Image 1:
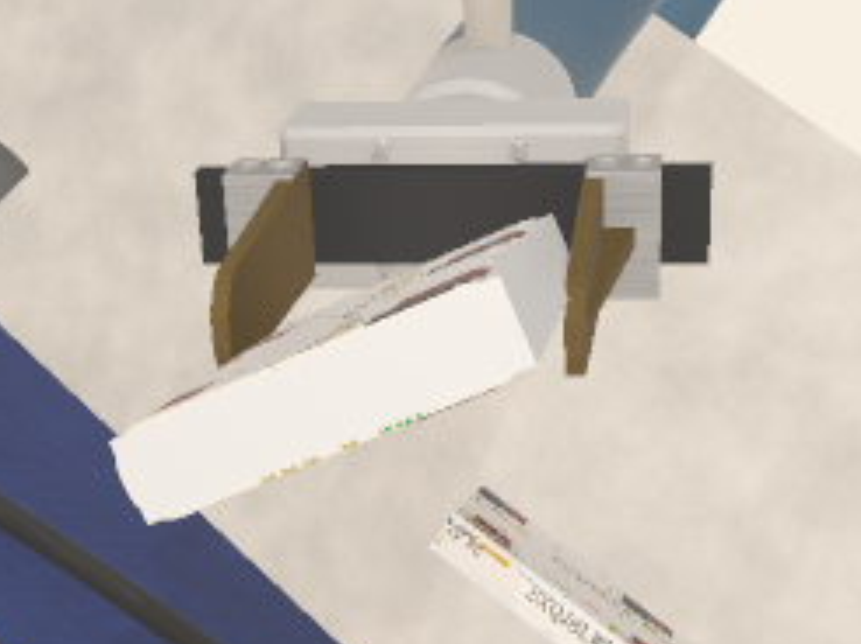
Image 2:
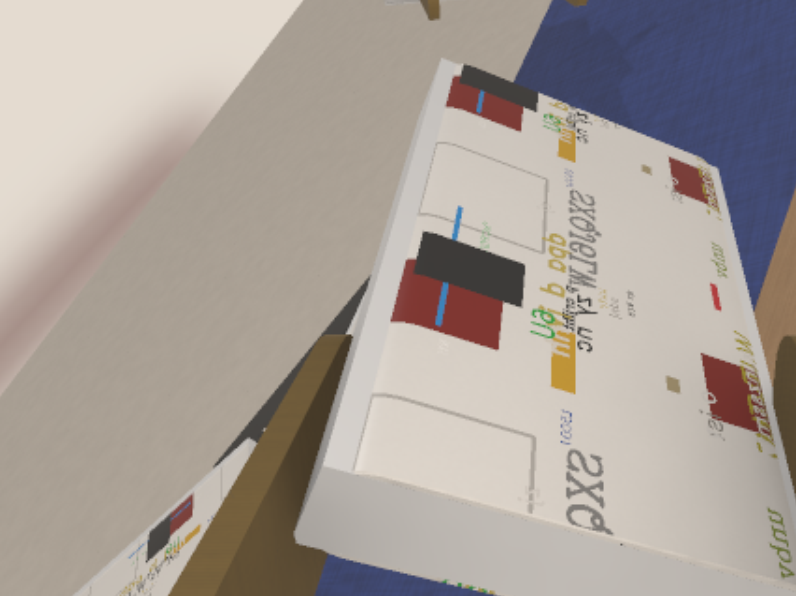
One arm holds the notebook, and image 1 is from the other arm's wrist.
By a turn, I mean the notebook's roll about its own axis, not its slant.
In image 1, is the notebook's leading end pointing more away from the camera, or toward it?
toward

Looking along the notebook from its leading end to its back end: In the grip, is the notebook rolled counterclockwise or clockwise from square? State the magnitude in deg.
counterclockwise, 23°
